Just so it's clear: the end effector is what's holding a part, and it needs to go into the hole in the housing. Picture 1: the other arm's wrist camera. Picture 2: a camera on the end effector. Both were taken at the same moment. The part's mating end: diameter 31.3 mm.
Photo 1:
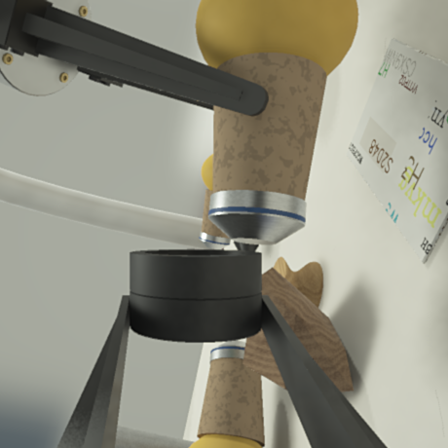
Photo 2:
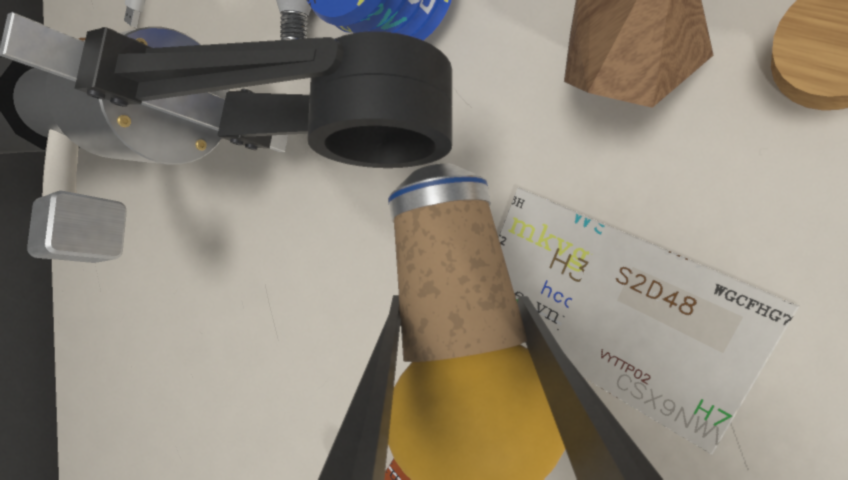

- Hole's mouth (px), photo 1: (195, 252)
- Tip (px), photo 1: (253, 241)
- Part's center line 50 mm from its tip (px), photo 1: (267, 96)
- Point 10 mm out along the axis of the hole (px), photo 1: (195, 220)
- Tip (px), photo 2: (433, 171)
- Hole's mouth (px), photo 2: (380, 146)
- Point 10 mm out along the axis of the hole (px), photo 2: (379, 180)
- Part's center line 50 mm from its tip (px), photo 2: (461, 330)
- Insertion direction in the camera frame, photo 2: [0.01, -0.99, 0.16]
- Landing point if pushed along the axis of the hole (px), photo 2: (433, 161)
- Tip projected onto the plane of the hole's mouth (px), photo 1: (253, 251)
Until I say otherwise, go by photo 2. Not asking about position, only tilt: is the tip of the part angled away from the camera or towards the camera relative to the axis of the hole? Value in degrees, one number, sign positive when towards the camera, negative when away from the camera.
1
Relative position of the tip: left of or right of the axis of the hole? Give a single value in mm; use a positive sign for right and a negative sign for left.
16.2
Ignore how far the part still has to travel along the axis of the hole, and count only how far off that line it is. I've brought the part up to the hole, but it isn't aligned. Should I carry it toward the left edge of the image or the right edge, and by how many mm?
The left edge, 16.2 mm
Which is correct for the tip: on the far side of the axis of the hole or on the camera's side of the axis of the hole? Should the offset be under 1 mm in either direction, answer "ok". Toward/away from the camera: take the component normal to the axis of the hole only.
Far side
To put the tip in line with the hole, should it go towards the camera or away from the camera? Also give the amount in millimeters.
Towards, 12.5 mm
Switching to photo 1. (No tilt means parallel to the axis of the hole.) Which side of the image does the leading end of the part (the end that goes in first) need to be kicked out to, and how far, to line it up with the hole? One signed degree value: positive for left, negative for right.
-6°
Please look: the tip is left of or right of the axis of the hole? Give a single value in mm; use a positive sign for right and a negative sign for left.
18.8
